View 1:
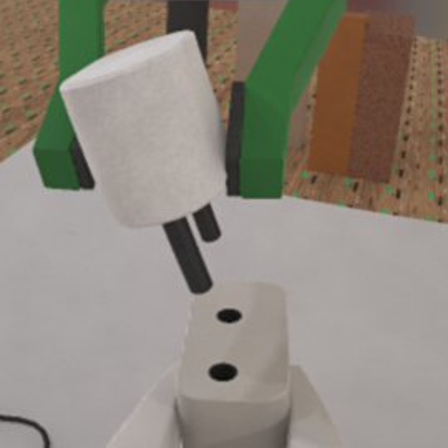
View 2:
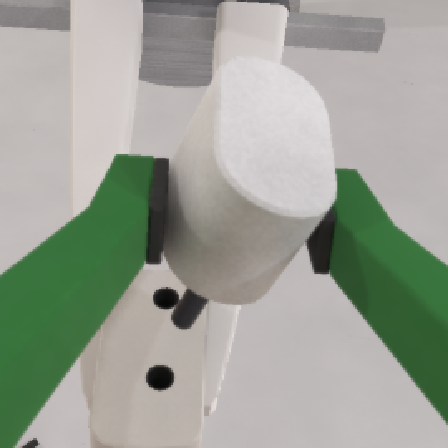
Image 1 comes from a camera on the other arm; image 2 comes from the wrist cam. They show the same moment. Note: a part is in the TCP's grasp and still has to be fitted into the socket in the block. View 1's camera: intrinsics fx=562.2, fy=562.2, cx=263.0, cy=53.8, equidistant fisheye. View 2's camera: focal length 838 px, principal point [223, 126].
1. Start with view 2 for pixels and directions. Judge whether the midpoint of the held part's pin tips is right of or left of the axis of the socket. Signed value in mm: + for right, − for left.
3.2
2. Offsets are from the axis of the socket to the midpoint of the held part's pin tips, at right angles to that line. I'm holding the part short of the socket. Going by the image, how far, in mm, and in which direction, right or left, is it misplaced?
3.2 mm, right
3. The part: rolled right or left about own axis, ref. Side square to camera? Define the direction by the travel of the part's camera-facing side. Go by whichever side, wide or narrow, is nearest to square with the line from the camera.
right
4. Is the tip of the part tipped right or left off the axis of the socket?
left
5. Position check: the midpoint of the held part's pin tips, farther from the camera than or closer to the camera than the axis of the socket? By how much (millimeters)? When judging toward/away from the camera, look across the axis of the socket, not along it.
0.2 mm closer
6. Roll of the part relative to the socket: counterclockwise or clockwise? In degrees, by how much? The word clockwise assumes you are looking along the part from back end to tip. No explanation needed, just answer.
0°
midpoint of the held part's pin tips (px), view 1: [207, 261]
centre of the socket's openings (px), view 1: [226, 342]
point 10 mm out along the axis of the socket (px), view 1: [225, 304]
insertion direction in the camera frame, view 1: [-0.01, 0.98, 0.18]
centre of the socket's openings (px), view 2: [163, 336]
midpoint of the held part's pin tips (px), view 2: [183, 278]
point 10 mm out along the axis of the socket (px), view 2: [164, 307]
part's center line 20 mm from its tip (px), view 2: [223, 212]
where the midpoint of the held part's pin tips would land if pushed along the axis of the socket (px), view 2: [178, 338]
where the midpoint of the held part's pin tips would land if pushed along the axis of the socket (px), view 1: [210, 340]
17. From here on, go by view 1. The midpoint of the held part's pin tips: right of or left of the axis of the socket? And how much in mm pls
3.2 mm left
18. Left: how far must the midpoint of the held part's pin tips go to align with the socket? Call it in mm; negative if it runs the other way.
-3.2
